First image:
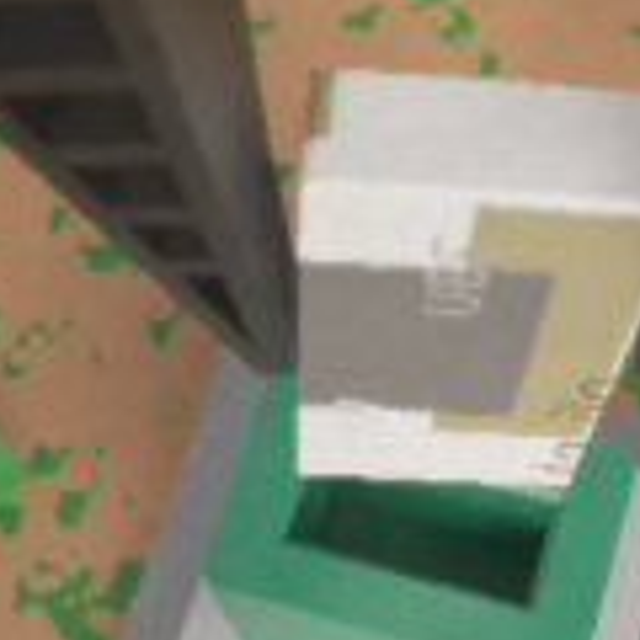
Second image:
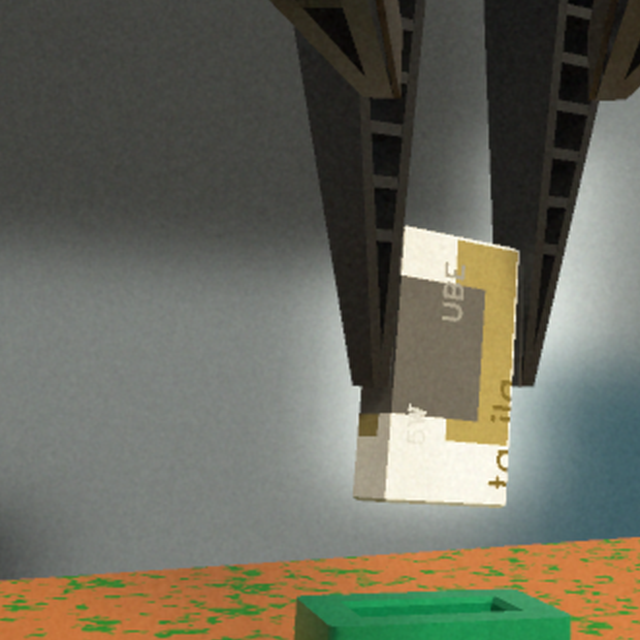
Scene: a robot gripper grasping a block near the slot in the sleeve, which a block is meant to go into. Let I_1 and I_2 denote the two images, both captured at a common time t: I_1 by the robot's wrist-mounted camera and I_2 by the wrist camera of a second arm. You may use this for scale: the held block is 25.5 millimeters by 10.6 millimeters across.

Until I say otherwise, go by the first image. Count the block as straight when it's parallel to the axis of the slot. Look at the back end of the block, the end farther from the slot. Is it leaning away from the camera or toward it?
Away

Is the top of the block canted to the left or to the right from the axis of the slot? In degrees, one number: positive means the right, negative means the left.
4

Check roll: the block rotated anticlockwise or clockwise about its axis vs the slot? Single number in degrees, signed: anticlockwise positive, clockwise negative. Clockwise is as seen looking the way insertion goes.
15

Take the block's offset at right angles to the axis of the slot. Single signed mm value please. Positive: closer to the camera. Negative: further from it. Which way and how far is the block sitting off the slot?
-3

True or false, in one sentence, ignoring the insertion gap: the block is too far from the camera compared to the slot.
True, it is too far from the camera.

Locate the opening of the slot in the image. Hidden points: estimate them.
(421, 516)

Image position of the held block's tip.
(433, 431)

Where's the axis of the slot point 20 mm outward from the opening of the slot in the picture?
(422, 451)

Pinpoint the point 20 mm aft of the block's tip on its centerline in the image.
(454, 331)

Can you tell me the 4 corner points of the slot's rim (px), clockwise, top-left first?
(319, 433), (557, 500), (528, 603), (285, 534)

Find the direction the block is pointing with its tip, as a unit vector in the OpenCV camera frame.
[-0.12, 0.35, 0.93]

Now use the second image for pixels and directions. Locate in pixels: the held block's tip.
(430, 504)

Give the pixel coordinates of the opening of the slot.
(431, 606)

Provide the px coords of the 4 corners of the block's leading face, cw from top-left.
(357, 500), (469, 506), (500, 508), (385, 502)

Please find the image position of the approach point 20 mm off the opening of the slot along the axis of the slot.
(436, 488)

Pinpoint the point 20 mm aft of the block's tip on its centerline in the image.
(437, 390)

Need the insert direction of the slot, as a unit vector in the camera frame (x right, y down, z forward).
[-0.04, 0.99, -0.12]

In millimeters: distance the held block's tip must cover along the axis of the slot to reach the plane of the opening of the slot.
17 mm

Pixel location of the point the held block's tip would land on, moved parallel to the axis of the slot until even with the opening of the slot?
(425, 602)

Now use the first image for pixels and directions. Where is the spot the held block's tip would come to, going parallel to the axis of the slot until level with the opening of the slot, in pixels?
(431, 488)

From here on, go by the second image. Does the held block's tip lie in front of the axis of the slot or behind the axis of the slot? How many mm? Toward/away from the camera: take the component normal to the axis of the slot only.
3 mm behind

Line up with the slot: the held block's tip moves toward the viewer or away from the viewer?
toward
